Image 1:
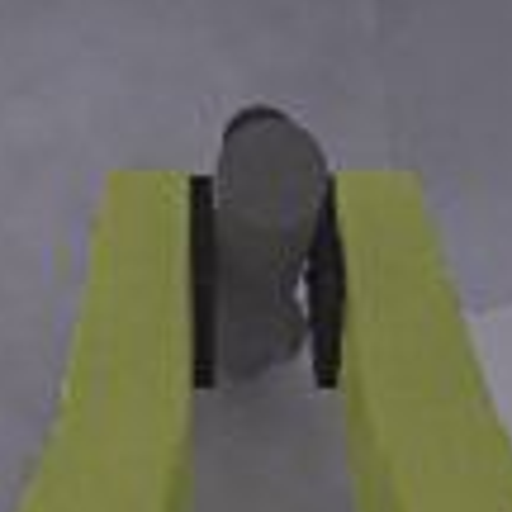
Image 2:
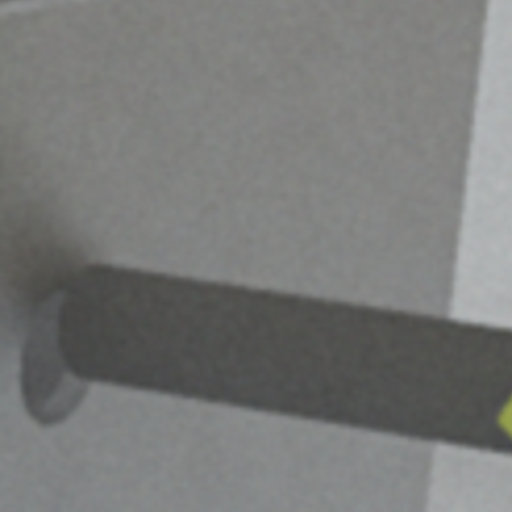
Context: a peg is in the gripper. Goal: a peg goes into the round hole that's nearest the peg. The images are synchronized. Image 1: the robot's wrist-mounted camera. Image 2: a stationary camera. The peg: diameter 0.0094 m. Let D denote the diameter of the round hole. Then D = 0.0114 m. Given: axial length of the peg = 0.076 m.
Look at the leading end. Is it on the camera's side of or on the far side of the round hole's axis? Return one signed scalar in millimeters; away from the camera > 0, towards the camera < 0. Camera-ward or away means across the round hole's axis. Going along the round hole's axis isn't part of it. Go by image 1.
-2.9

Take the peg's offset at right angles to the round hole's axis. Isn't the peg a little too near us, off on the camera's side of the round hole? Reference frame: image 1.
Yes

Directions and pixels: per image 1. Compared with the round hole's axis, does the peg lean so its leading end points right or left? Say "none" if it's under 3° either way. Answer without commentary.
none

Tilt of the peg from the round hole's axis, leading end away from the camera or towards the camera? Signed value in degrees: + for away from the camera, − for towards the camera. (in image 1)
5.0

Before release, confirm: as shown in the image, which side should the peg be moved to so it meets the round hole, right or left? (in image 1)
Right

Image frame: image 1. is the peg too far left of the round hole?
yes
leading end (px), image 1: [243, 342]
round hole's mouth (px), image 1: [266, 325]
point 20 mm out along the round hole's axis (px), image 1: [274, 278]
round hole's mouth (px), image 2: [61, 356]
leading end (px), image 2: [91, 321]
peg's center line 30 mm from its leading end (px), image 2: [407, 374]
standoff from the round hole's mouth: 0.6 mm
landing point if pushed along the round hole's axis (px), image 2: [86, 320]
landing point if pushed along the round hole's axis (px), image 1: [243, 343]
